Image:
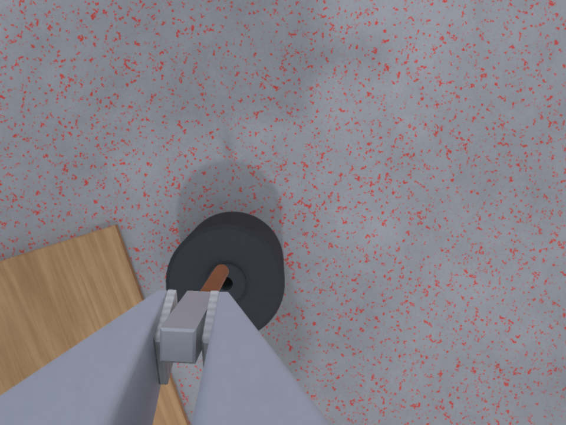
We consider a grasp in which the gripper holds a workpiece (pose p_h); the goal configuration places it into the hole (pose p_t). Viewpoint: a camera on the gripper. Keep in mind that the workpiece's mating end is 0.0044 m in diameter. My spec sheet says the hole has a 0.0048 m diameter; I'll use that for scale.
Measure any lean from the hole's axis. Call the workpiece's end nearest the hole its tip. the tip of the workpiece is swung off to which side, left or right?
right

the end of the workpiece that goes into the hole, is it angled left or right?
right

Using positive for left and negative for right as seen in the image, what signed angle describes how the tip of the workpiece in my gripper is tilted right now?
-2°

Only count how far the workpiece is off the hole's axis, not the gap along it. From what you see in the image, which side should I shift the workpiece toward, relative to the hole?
The left

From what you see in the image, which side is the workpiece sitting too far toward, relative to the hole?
The right

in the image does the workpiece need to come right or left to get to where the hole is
left

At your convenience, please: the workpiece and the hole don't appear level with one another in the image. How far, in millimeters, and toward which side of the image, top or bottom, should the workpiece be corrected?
Toward the bottom, 9.0 mm

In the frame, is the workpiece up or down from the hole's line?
It's up from the line in the frame.

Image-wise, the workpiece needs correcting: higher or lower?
Lower
